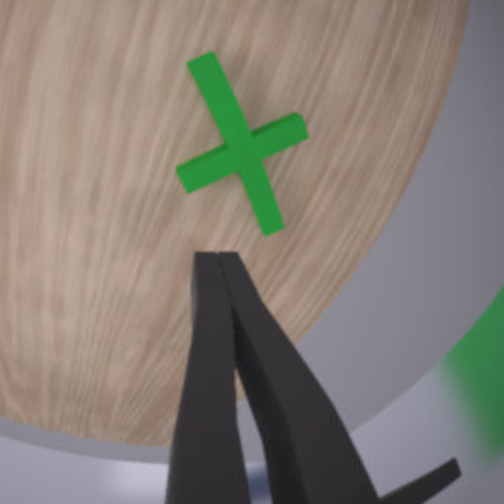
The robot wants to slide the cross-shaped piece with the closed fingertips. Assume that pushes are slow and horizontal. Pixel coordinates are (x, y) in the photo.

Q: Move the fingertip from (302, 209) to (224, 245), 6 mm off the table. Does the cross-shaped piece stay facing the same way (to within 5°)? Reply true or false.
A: false
